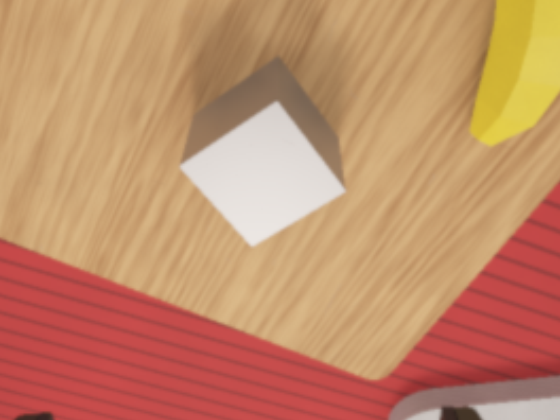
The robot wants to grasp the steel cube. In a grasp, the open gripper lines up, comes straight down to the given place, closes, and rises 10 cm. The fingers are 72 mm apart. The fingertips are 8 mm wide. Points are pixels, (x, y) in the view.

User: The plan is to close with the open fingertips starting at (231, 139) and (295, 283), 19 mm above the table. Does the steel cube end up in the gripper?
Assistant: No
